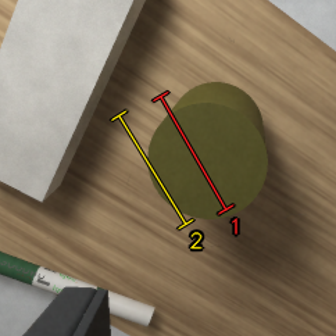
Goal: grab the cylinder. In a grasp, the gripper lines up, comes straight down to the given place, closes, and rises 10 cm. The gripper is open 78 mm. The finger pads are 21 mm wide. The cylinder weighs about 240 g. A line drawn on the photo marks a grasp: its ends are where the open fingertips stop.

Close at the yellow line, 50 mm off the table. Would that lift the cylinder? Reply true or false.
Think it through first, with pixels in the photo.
Open fingertips: (119, 115) and (185, 224)
Way in: clear.
The fingers overlap it by 32 mm from their tips.
They meet a corner or a slope.
That's too steep for friction to hold.
Answer: false
